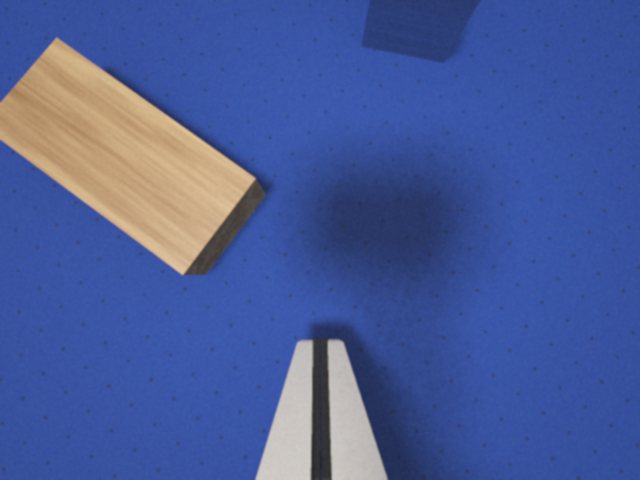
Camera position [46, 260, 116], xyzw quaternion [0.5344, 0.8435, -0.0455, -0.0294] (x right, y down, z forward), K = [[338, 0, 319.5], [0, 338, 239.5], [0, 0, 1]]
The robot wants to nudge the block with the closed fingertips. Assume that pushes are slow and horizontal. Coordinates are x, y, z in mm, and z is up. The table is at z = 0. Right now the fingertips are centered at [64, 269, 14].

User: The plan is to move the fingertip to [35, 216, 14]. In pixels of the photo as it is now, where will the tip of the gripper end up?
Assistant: [205, 185]

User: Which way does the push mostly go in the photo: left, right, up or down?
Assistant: up

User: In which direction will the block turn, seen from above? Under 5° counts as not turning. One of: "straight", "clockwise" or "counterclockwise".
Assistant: counterclockwise

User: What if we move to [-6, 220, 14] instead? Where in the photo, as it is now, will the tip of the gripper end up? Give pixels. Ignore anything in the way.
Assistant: [275, 78]
